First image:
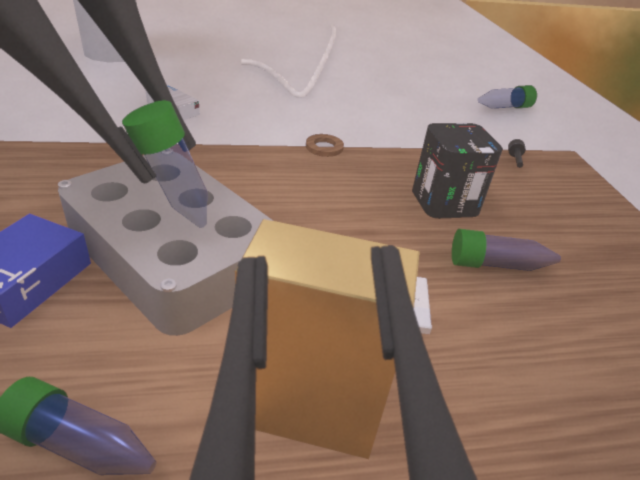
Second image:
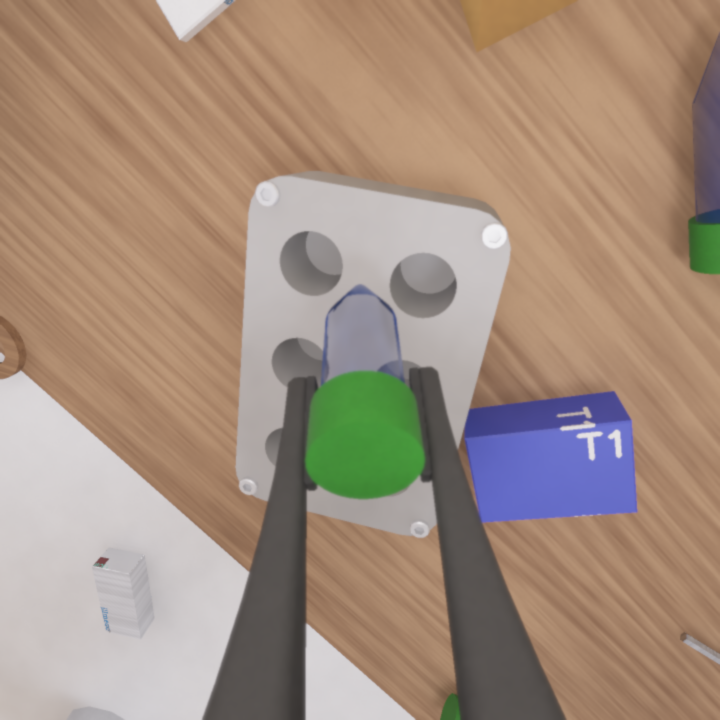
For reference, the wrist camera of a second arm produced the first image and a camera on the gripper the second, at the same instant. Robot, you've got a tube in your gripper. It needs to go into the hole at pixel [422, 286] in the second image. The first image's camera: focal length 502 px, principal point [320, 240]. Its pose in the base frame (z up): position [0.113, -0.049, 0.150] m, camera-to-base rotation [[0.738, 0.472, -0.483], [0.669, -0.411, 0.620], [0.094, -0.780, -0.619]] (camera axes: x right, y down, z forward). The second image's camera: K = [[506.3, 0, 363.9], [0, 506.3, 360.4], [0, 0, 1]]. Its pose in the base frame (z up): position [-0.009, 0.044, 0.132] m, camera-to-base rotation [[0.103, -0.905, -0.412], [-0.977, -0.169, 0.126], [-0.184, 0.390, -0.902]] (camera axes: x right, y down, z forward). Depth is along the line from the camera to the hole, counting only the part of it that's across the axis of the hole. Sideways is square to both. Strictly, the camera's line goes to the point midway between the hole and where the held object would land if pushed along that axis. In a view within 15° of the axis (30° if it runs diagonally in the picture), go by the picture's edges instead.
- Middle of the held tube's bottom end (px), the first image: [202, 225]
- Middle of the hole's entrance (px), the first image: [177, 252]
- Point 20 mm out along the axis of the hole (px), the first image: [174, 217]
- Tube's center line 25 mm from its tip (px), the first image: [181, 181]
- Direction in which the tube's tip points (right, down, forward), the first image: [0.25, 0.76, 0.60]
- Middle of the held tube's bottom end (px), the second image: [360, 291]
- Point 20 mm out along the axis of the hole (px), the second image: [416, 307]
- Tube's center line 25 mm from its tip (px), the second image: [361, 347]
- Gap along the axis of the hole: 6.9 mm
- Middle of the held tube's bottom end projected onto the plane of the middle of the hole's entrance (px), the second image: [364, 284]
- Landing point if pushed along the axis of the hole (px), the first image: [203, 236]

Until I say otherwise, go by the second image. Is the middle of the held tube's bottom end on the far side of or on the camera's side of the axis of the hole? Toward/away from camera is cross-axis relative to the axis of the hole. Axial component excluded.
Far side

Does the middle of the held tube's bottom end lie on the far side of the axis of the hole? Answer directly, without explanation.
Yes

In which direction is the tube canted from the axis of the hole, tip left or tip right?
Left

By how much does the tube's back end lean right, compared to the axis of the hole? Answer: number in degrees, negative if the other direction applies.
17

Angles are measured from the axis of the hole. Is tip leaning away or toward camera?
toward

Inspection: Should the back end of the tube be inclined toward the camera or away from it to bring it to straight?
The back end should be inclined 10° toward the camera.

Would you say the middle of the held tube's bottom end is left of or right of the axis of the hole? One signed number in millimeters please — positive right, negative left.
-14.6

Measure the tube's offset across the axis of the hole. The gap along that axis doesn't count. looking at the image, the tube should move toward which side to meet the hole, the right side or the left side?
the right side

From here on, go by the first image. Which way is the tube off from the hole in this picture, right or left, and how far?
Right, 12.4 mm

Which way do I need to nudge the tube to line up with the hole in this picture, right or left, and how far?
Left, 12.4 mm
